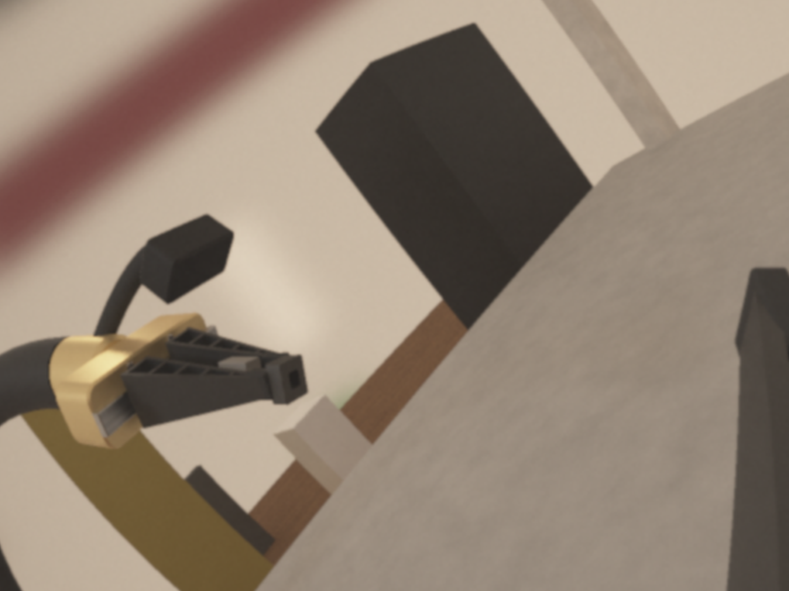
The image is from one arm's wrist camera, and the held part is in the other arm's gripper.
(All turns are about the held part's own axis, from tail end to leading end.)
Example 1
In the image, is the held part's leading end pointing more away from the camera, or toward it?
Toward

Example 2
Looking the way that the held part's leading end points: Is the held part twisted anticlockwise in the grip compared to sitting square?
Yes

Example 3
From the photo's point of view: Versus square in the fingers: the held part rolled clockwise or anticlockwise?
Clockwise

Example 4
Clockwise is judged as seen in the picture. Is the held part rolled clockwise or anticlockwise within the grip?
Clockwise

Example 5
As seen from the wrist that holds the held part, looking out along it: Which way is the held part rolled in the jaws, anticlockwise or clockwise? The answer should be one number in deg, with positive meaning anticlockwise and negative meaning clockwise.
12
